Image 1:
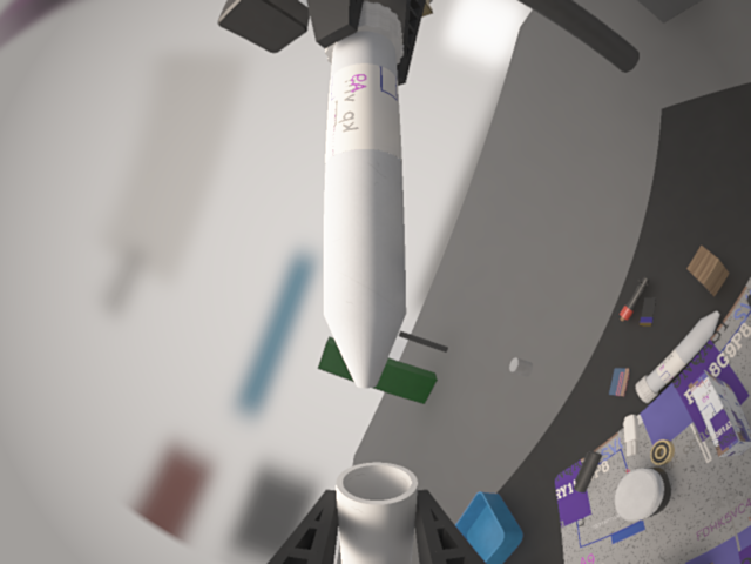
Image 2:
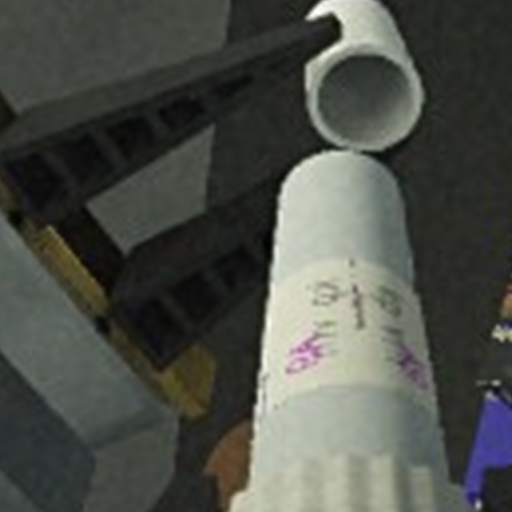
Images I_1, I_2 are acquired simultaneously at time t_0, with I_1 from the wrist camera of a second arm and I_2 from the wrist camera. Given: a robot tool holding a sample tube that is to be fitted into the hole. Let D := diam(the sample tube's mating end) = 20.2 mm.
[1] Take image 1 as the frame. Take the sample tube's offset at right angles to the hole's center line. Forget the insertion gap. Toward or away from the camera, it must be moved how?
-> Away from the camera

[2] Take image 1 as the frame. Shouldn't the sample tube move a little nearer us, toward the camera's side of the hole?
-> No

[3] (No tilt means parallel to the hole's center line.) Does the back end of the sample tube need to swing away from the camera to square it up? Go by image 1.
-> Yes

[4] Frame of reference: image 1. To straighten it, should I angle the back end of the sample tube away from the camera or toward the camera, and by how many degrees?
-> Away from the camera, 2.4 degrees

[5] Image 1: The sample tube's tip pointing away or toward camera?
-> away

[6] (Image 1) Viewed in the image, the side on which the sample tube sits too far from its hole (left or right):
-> Left

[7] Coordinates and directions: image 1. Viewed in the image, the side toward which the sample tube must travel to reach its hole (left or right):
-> Right
